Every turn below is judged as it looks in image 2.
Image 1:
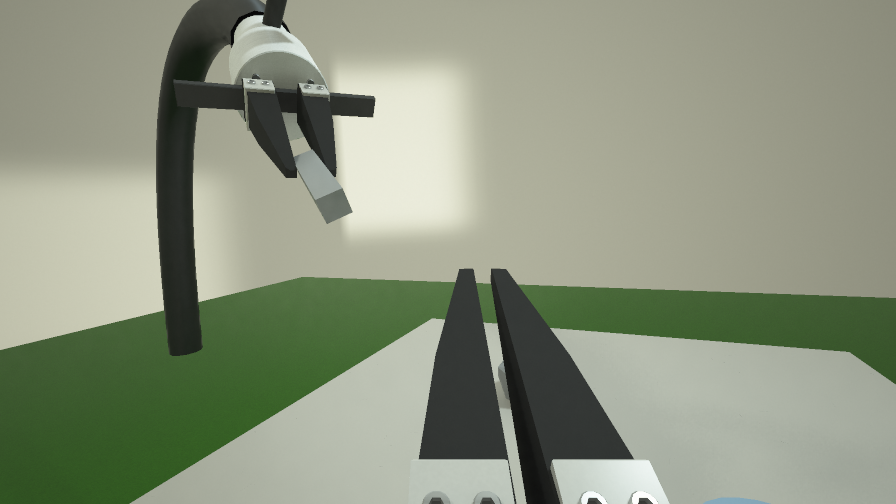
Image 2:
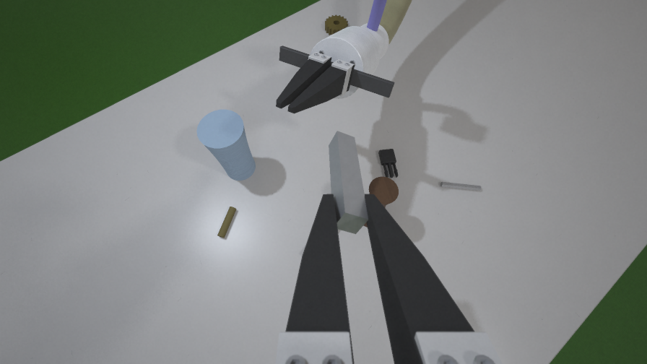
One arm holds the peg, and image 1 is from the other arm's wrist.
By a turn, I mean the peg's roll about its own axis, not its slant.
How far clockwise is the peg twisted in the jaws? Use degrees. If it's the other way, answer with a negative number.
24
